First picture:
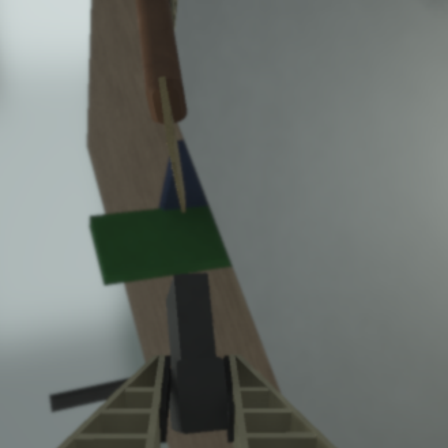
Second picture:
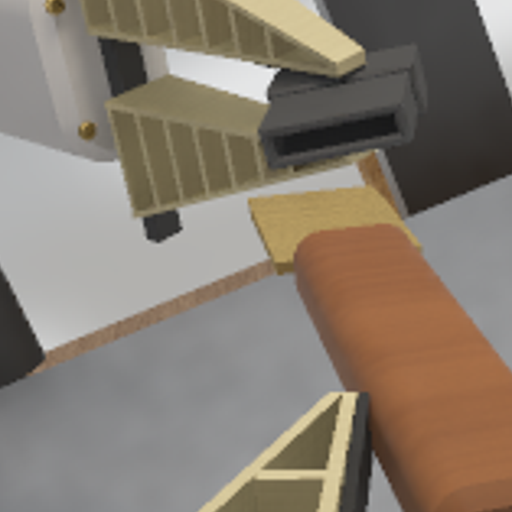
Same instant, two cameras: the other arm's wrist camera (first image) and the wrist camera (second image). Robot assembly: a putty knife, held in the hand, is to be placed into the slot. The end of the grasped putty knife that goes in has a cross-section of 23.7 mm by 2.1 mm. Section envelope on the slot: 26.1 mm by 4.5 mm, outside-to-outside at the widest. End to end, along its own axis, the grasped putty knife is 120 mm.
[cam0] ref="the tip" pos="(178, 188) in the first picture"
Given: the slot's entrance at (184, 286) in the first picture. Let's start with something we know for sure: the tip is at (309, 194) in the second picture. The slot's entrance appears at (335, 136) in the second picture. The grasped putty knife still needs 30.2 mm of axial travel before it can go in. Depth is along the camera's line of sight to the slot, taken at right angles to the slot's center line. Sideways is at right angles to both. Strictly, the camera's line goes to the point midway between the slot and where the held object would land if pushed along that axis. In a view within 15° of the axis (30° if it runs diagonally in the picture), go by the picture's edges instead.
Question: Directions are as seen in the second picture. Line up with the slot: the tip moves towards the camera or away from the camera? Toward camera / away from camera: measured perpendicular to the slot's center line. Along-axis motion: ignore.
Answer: towards

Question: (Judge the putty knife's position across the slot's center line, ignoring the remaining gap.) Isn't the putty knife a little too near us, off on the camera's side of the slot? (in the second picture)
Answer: No

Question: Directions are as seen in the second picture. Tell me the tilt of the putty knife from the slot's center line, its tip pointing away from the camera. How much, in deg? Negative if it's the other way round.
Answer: 9

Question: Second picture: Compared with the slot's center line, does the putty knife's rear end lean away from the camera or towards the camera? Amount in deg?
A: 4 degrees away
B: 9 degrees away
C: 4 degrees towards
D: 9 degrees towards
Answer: D

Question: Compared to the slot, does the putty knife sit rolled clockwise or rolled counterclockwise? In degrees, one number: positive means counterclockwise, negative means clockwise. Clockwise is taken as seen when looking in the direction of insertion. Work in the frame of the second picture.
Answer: -12

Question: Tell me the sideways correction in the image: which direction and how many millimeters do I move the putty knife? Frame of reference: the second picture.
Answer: Right, 1 mm

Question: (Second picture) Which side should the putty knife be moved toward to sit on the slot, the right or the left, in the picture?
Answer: right

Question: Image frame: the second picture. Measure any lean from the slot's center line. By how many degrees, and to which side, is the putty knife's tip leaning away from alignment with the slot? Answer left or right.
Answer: 15 degrees, left

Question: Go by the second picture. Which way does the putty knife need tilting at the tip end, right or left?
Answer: Right
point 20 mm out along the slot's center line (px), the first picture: (179, 222)
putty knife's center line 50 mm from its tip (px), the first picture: (163, 79)
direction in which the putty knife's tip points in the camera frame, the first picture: [0.14, 0.86, -0.49]
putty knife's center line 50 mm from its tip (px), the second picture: (369, 290)
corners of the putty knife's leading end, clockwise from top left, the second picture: (247, 197), (369, 185), (370, 190), (247, 203)
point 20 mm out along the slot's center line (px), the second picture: (324, 170)
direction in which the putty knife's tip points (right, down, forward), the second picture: [-0.32, -0.34, 0.88]
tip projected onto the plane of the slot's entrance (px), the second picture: (327, 141)
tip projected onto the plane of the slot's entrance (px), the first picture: (187, 285)

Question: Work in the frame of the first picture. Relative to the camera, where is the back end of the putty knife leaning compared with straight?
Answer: Away from the camera

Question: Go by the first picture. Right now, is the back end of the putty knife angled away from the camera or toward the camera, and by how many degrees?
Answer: Away from the camera, 17 degrees
